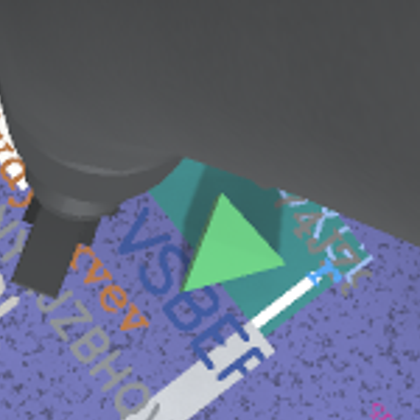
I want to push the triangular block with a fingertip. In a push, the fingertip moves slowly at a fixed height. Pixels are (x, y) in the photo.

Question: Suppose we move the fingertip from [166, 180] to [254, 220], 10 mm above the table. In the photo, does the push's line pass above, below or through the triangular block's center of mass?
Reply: Above it

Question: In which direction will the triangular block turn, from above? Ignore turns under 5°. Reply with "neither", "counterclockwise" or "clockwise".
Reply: clockwise
